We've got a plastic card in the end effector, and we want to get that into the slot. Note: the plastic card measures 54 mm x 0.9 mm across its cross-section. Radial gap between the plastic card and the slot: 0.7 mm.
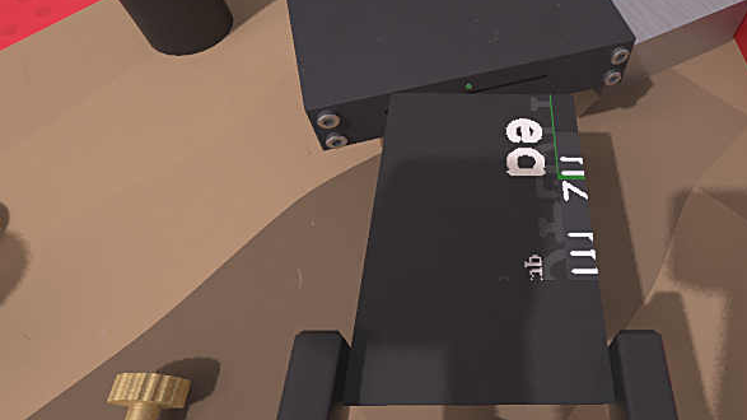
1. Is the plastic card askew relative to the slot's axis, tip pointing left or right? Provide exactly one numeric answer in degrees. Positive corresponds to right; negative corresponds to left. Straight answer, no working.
16
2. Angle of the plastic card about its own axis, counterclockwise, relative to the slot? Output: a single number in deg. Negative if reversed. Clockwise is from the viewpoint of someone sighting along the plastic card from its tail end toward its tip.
0
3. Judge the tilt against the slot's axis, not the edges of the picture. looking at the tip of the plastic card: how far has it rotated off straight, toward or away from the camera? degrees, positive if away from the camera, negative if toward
+9°
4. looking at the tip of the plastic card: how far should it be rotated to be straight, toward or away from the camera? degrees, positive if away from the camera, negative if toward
-9°
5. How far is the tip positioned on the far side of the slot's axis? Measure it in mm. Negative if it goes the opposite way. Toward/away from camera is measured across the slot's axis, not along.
-11
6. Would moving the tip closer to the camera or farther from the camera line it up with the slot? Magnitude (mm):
farther, 11 mm
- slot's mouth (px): [469, 94]
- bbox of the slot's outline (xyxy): [385, 74, 547, 114]
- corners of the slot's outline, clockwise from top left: [385, 110], [547, 74], [546, 79], [386, 114]
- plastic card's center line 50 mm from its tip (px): [481, 243]
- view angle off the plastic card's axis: 45 degrees
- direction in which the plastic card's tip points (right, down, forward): [-0.01, -0.81, 0.59]
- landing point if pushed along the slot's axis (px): [472, 68]
